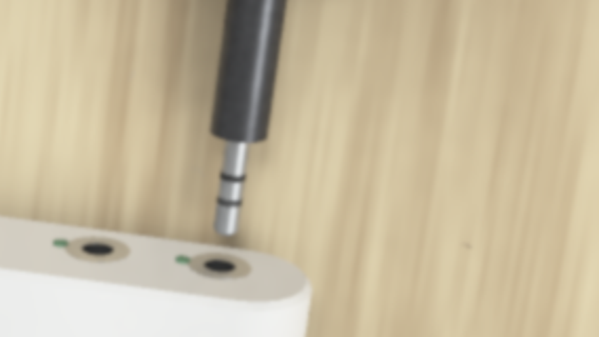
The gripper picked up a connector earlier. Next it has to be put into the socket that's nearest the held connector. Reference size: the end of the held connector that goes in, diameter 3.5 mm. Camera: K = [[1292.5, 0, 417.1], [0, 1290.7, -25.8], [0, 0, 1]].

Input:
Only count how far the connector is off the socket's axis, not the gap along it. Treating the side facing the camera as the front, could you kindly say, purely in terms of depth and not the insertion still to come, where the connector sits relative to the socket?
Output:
Behind it
